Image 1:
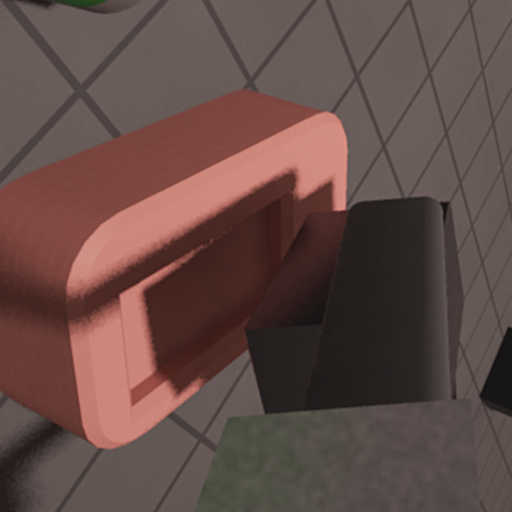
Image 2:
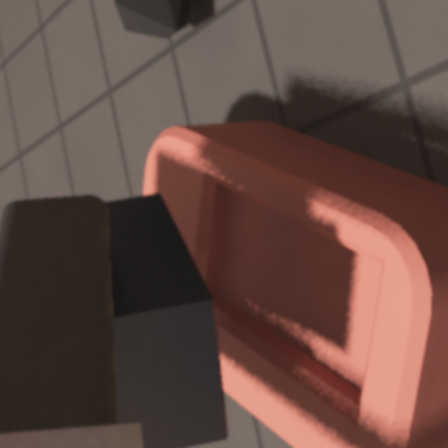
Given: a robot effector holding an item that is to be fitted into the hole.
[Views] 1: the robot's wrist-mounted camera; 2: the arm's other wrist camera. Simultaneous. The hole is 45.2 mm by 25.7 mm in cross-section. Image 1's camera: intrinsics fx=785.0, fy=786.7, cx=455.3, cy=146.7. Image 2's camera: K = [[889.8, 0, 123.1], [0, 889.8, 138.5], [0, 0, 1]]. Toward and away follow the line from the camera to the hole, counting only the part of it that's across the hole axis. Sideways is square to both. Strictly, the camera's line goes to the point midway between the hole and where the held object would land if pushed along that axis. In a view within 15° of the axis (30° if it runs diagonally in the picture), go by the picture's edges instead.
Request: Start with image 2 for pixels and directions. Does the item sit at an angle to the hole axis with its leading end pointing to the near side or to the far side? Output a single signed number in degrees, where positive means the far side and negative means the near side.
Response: -26
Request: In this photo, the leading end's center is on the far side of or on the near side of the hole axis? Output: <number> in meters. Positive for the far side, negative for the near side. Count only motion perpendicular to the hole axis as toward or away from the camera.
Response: 0.0016
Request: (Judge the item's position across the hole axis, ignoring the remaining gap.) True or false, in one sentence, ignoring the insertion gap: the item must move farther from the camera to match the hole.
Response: False, it must not move farther from the camera.
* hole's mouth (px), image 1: (220, 296)
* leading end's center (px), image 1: (291, 318)
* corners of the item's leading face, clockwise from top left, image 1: (307, 215), (326, 308), (272, 443), (243, 330)
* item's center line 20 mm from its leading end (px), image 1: (389, 311)
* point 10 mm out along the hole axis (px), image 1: (258, 312)
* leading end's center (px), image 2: (191, 302)
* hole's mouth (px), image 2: (273, 285)
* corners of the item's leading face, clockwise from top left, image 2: (161, 195), (214, 300), (228, 435), (174, 303)
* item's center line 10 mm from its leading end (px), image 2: (135, 312)
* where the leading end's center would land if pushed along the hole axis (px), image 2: (268, 287)
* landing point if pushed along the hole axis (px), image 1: (223, 289)
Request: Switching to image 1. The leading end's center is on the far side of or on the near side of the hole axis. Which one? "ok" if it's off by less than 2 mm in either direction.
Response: ok
